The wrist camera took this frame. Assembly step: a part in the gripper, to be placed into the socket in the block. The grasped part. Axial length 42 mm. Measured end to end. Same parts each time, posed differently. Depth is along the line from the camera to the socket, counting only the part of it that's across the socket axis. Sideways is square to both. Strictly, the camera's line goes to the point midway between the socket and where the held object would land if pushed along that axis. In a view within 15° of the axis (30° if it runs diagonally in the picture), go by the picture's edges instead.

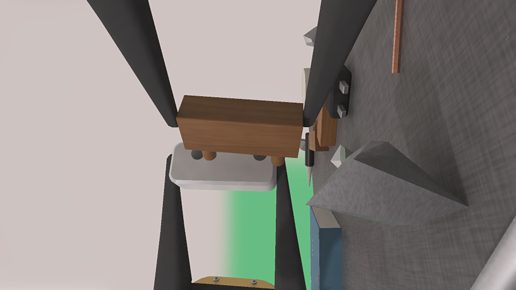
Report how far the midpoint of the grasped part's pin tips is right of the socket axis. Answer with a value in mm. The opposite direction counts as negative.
7.2
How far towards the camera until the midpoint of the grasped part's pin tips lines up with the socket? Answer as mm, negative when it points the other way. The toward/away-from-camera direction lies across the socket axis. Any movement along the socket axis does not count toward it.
-12.2
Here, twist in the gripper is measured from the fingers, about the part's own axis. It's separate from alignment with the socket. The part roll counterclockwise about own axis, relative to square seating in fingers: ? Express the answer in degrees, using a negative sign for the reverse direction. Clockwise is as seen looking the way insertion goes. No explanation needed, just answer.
-6
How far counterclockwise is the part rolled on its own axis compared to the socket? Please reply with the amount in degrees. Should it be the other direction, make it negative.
-2
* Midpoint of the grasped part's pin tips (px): [243, 158]
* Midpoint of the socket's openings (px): [228, 153]
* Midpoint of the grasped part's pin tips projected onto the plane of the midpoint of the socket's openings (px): [246, 163]
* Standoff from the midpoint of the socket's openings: 11.9 mm

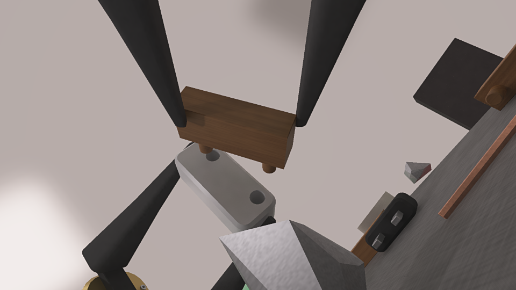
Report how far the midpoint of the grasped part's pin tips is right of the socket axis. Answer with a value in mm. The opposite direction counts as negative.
3.0
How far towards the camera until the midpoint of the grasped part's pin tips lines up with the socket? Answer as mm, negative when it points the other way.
7.4
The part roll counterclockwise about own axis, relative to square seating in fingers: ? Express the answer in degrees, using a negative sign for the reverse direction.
-21
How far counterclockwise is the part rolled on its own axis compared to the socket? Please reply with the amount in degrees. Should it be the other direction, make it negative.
26
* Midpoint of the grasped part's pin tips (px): [237, 158]
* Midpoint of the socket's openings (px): [234, 175]
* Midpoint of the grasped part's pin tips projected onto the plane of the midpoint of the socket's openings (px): [237, 165]
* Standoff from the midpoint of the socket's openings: 7.2 mm

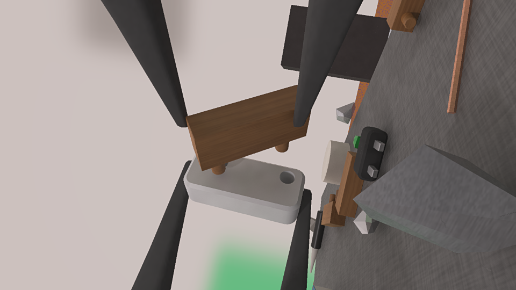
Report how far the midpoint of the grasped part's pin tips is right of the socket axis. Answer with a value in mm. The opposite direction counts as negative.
-1.4
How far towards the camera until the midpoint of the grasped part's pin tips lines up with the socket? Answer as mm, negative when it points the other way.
6.8
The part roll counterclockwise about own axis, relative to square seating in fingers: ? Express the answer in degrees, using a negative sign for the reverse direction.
23
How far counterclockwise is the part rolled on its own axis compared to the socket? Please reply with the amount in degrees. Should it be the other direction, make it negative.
38
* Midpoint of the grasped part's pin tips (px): [251, 158]
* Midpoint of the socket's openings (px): [253, 169]
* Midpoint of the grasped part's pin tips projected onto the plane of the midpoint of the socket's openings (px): [251, 160]
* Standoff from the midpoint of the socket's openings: 2.3 mm
